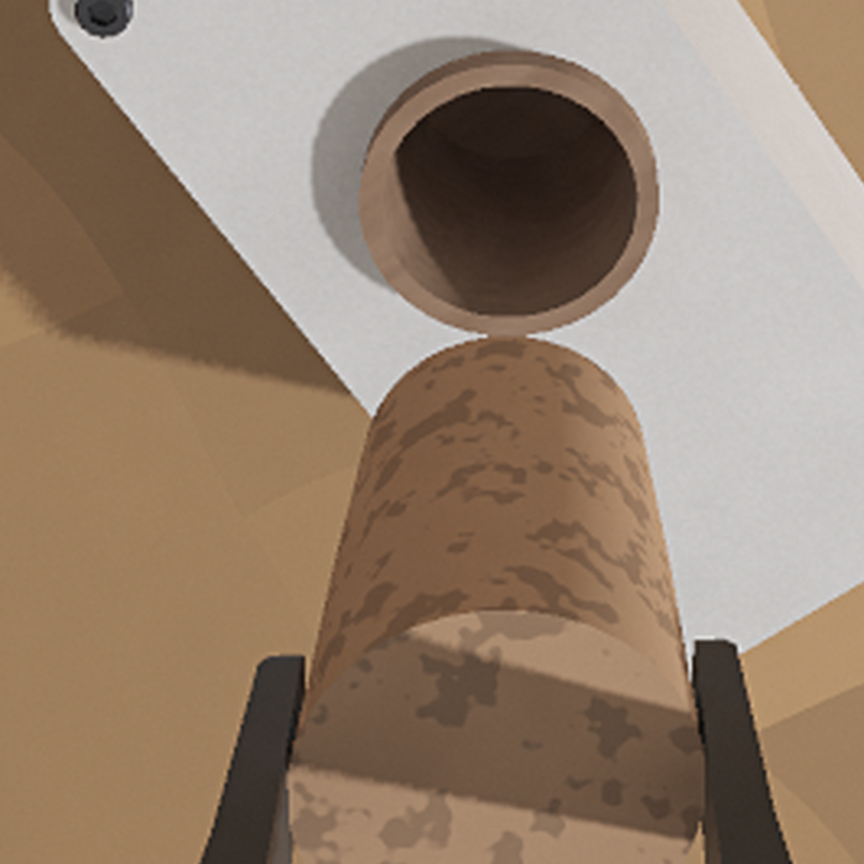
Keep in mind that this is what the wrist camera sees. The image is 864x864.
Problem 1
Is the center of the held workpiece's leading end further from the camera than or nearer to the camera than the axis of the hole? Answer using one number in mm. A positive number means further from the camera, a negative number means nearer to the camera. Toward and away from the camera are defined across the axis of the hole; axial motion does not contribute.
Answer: +2.0
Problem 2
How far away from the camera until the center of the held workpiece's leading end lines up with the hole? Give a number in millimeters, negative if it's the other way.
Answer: -2.0
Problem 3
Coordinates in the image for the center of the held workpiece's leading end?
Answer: (505, 462)
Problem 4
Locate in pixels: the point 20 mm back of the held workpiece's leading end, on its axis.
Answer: (501, 612)
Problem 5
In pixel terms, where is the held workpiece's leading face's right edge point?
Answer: (644, 461)
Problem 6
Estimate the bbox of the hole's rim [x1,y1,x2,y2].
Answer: [381, 85, 637, 317]
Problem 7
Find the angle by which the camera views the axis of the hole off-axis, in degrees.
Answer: 27
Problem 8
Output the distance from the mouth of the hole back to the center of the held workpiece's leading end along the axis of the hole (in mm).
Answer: 43.5
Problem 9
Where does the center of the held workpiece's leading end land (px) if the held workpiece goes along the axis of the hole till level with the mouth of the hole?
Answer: (510, 220)
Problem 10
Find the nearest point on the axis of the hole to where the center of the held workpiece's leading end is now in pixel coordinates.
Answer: (504, 441)
